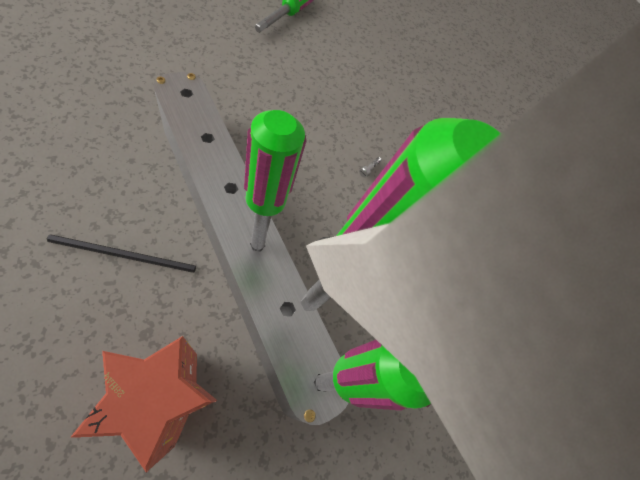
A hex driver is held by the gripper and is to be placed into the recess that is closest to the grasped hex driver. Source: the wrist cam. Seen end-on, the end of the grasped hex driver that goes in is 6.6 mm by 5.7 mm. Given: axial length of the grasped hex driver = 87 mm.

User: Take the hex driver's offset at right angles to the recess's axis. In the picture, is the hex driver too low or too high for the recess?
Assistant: It's too low in the picture.

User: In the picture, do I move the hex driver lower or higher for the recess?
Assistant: Move it higher in the picture.

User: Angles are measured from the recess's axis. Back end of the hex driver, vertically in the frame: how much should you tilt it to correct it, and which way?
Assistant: 2°, up

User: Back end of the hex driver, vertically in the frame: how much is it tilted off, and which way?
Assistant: 2°, down

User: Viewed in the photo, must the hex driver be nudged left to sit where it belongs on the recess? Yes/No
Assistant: Yes

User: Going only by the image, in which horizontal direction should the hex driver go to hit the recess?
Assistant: Leftward

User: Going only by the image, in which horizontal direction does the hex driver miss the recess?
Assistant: Rightward
